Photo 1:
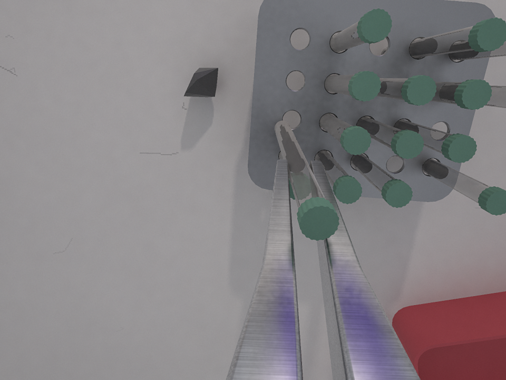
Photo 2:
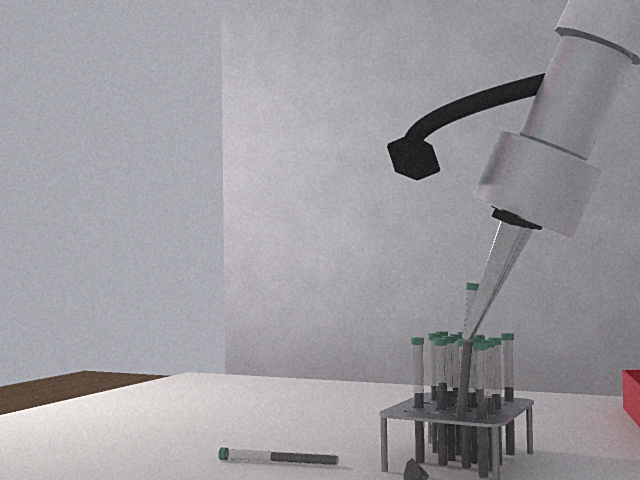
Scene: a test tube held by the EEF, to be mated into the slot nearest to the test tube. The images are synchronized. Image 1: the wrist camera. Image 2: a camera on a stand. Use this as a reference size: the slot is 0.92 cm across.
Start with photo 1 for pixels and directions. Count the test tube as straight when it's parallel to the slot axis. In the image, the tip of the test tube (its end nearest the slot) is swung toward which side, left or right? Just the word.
left
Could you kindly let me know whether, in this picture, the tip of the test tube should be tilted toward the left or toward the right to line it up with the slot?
The tip should be tilted toward the right.
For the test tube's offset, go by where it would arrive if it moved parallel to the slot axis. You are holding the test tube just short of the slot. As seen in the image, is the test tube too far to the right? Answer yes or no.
No
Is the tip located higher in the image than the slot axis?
no
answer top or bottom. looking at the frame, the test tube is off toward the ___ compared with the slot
bottom
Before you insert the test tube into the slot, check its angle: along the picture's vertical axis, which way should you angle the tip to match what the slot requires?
Down
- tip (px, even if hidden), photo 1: (282, 127)
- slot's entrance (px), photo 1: (291, 119)
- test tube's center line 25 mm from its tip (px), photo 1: (287, 141)
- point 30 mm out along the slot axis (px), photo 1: (297, 127)
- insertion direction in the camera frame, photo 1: [0.02, -0.31, 0.95]
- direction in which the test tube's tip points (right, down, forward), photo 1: [-0.02, -0.41, 0.91]
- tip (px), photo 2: (461, 416)
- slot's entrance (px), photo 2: (457, 415)
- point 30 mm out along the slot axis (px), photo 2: (456, 374)
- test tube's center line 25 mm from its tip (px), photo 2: (464, 382)
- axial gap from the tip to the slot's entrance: 0.6 mm
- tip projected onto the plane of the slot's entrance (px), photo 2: (461, 416)
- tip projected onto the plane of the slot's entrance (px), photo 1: (282, 127)
